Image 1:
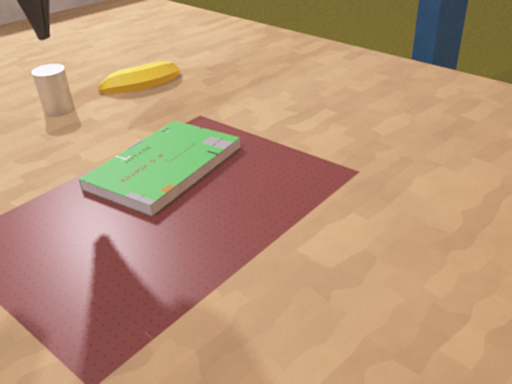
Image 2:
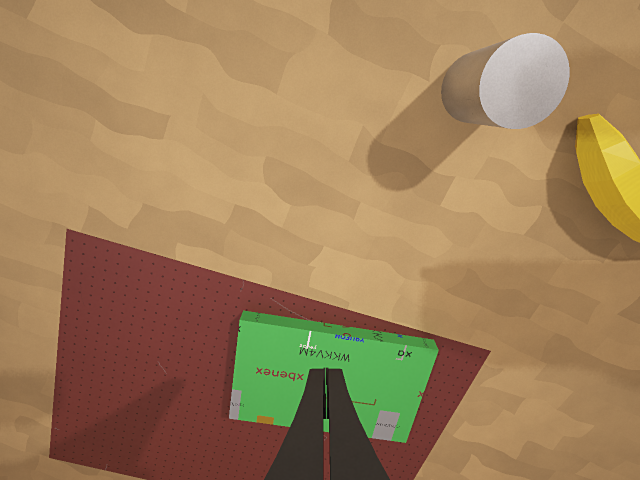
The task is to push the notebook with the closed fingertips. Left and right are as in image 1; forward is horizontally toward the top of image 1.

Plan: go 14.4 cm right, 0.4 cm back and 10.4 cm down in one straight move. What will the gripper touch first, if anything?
Nothing
